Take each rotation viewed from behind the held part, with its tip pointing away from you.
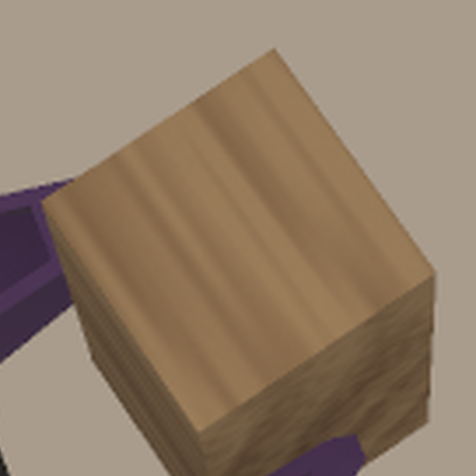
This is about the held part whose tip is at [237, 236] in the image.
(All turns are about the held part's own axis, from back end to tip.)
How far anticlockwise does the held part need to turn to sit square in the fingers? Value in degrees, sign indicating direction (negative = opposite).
12
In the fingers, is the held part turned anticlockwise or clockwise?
Clockwise
